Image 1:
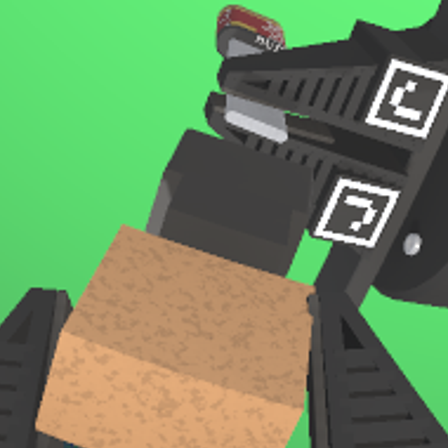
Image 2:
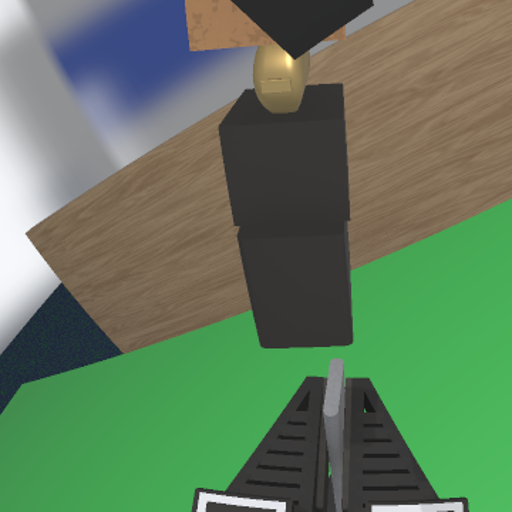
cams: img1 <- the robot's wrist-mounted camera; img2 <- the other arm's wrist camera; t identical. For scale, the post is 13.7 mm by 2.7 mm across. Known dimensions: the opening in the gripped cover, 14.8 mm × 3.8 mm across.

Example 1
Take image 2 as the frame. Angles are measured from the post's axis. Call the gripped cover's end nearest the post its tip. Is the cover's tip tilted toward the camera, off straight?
Yes.

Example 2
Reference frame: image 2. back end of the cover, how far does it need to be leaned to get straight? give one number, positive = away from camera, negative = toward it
-7.1°

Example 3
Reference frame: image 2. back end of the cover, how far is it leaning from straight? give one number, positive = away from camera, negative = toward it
+7.1°

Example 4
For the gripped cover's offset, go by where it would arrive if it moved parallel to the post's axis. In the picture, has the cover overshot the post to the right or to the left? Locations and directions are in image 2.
It has overshot to the left.

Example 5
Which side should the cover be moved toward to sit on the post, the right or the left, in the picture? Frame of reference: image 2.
right

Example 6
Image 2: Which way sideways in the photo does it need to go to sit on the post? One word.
right

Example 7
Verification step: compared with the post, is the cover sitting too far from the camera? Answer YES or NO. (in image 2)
YES

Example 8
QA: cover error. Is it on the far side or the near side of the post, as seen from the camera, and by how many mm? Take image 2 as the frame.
Far side, 3 mm

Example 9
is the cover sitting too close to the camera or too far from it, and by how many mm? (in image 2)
too far from the camera, 3 mm

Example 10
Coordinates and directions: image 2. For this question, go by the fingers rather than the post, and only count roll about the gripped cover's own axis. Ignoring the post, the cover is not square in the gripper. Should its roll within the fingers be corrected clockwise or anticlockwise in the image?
Anticlockwise

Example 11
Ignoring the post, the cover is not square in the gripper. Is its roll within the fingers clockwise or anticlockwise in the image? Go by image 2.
Clockwise

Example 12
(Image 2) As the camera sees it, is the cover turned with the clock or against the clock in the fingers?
with

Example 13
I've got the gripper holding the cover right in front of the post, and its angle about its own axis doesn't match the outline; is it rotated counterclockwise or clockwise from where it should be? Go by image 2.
It's rotated 6.6° counterclockwise from where it should be.

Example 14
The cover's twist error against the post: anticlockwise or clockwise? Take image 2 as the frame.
The twist error is anticlockwise.

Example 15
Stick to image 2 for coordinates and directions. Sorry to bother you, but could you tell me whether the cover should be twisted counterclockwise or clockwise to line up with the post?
Clockwise

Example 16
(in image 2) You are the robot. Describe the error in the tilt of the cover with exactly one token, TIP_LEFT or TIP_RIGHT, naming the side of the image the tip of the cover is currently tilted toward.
TIP_RIGHT

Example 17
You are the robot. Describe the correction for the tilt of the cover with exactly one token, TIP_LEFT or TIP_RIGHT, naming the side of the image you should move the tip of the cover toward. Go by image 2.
TIP_LEFT
